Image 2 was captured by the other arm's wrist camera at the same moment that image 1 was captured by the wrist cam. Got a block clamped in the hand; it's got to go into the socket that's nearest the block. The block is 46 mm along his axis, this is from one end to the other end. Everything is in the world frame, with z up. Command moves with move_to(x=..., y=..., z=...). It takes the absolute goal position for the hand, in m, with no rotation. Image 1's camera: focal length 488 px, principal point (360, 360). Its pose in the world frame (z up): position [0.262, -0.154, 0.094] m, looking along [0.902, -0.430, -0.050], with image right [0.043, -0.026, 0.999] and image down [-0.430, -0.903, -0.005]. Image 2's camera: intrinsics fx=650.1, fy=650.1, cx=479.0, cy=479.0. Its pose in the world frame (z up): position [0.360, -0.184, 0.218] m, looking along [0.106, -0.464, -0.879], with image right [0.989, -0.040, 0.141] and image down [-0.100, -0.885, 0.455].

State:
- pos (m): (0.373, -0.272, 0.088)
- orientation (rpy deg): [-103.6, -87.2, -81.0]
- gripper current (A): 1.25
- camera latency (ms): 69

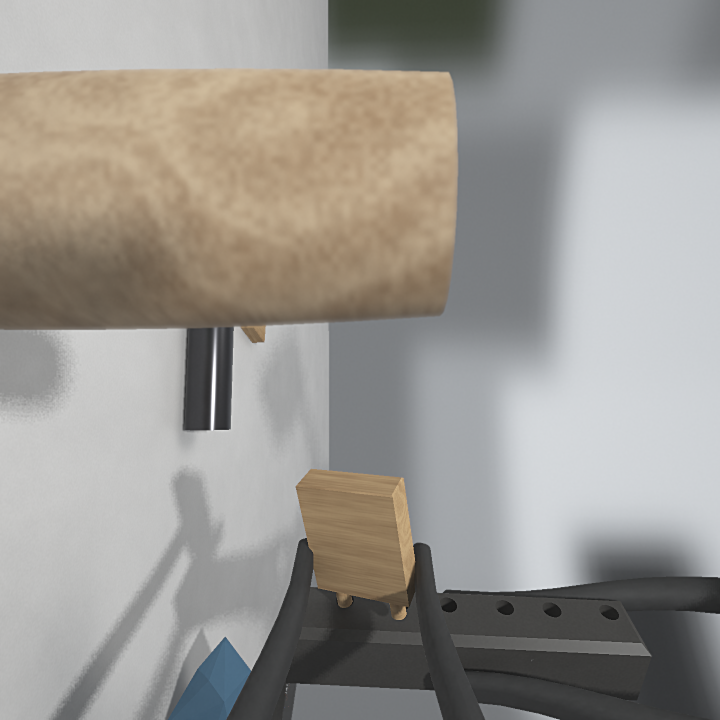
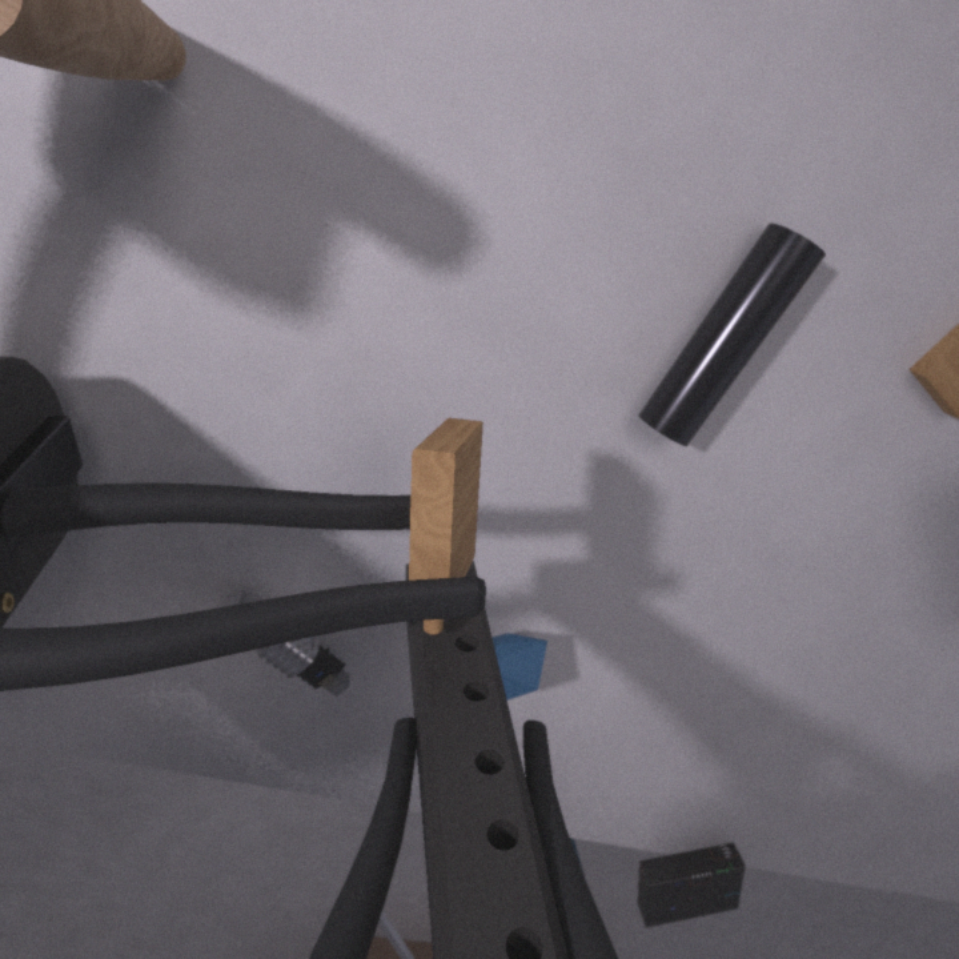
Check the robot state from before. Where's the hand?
(0.373, -0.272, 0.088)
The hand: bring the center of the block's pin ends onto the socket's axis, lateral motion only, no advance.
move_to(x=0.378, y=-0.272, z=0.088)
